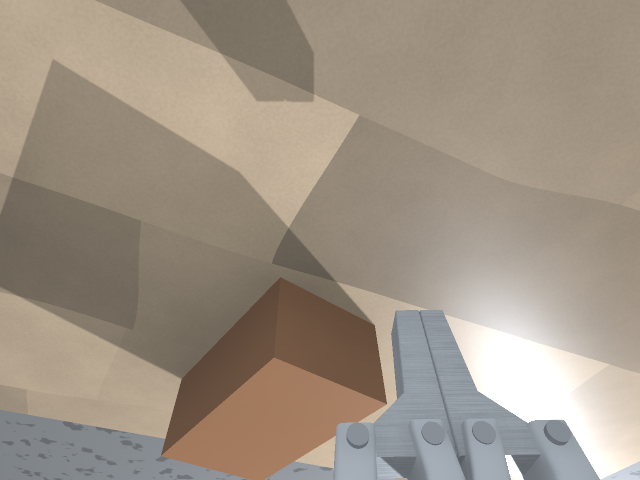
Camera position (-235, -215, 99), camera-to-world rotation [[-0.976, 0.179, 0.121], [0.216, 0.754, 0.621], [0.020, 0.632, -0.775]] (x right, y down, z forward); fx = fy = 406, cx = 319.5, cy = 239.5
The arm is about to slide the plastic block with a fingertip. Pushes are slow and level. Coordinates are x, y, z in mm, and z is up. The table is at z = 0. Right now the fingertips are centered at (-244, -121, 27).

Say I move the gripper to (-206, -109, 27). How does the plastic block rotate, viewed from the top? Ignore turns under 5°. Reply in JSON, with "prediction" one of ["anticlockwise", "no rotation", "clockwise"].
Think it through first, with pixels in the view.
The push goes from (416, 322) to (297, 367).
In the view, it goes mostly left.
The center of mass is at (269, 389). Projected to the push's height, it's at (266, 417).
The push's line passes above the center of mass.
Pushing left, above the center of mass, turns it counterclockwise.
Answer: {"prediction": "anticlockwise"}

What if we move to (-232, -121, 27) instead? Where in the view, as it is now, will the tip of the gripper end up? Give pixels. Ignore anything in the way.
(373, 329)

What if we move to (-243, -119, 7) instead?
(402, 278)

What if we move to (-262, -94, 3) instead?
(457, 309)
